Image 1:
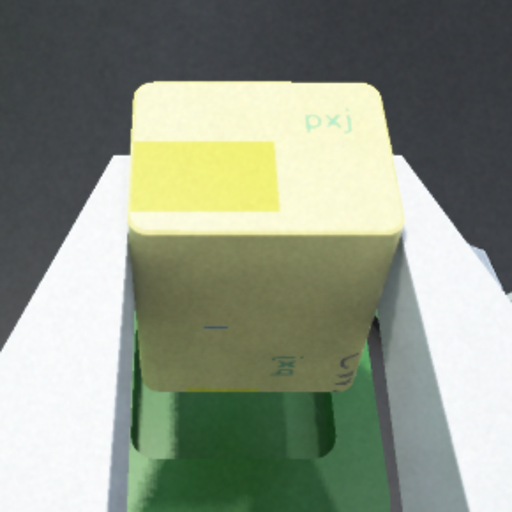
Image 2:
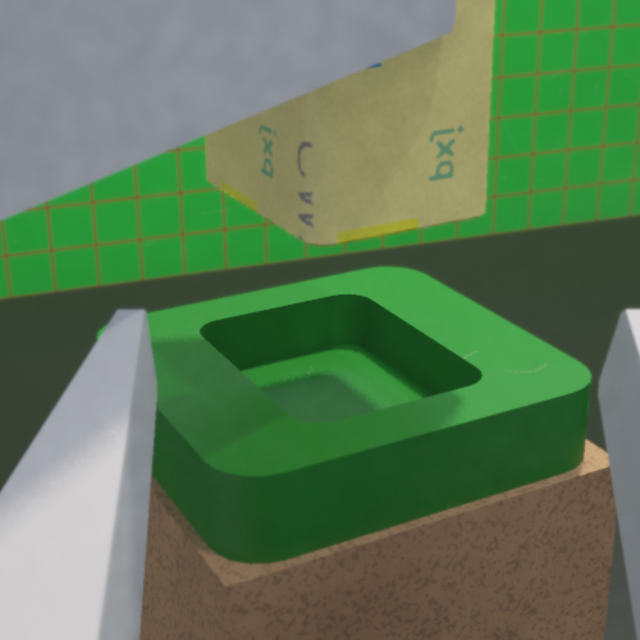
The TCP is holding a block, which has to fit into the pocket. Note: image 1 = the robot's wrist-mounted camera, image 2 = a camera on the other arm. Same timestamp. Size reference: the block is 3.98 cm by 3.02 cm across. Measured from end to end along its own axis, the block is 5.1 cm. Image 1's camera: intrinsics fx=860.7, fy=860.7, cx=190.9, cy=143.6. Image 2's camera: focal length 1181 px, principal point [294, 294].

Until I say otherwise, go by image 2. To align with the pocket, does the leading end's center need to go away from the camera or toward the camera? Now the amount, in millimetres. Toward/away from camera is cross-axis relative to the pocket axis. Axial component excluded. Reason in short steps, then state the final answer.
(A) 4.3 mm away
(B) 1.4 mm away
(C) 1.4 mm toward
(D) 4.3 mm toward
Image 2: leading end at [339, 196], pocket at [334, 350]
Image 1: leading end at [244, 320], pocket at [231, 382]
Let g be the gap along the axis, d the offset away from image 2's camera, and s the offset to the right in image 2
s ≈ 0.9 mm
In image 2 it looks 24.1 mm out along the axis: 0.91 g + 0.42 d = 24.1
In image 1 it looks 1.6 mm across the axis (right is positive): -0.92 d + 0.39 s = 1.6
Solving: g = 27.1 mm, d = -1.4 mm
So: B
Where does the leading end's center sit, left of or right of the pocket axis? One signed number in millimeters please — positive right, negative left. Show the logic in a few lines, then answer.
Leading end at [339, 196], pocket at [334, 350]
Gap along the axis ≈ 27.2 mm
Pushed straight in, it lands at [339, 354]
Its miss has a component of 5.2 px right
Scale that way ≈ 6.03 px/mm
Offset = 5.2 / 6.03 = 0.9 mm
So: 0.9
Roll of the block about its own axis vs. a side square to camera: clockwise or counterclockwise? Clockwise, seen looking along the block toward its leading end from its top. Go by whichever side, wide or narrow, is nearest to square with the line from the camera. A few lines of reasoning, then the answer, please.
Across its leading end, its midline runs from [254, 211] to [418, 183]
Square to the camera, that would run from [246, 197] to [432, 196]
So it's rolled about 29° counterclockwise
So: Counterclockwise
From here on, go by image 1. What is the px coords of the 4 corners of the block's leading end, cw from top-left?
[148, 257], [335, 257], [352, 390], [143, 390]
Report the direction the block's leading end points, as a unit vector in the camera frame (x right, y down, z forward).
[0.00, 0.65, 0.76]
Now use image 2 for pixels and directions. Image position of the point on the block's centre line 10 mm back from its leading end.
[339, 134]
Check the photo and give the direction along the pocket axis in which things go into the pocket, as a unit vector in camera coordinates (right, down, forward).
[0.02, 0.93, 0.37]
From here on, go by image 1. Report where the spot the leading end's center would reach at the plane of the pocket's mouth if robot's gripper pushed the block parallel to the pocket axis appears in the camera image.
[239, 381]
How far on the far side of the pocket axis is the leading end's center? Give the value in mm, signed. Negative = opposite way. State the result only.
0.3
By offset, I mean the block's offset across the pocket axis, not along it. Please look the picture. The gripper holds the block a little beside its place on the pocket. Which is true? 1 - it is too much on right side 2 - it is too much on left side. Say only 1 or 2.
1
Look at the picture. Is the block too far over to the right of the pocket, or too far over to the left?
right
